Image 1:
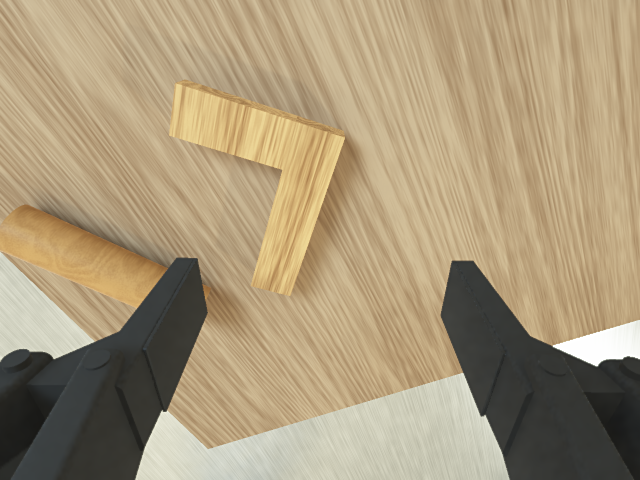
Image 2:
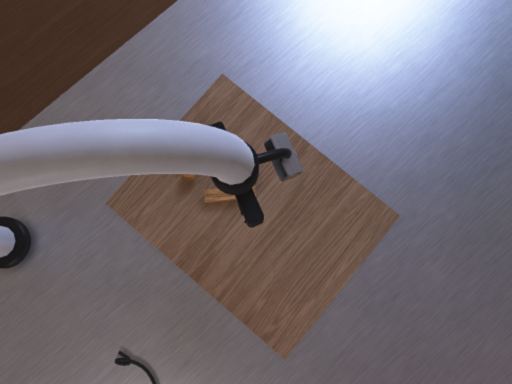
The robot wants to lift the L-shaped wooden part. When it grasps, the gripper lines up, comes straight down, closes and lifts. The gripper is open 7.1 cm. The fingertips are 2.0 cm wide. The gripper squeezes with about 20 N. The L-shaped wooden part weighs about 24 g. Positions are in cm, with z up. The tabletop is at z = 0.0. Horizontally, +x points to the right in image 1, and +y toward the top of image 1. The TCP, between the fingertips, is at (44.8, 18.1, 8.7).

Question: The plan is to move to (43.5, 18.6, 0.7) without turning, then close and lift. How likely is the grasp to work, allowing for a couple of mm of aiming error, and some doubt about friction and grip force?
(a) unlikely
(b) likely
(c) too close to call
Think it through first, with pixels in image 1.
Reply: Open fingertips: (222, 177) and (372, 178)
Their height above the table: 0.7 cm
Way in: clear.
The fingers overlap it by 0.5 cm from their tips.
Width at the pads: 3.6 cm
Once gripped, the pads press on it about 15° from head-on.
Weight: about 24 g
Center of mass: (274, 184), 1.3 cm horizontally from the middle of where it's gripped
The pads can hold that.
Answer: b

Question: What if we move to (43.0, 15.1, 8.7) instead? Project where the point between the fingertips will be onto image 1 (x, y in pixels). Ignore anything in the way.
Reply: (269, 359)

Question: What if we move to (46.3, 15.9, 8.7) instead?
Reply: (370, 343)
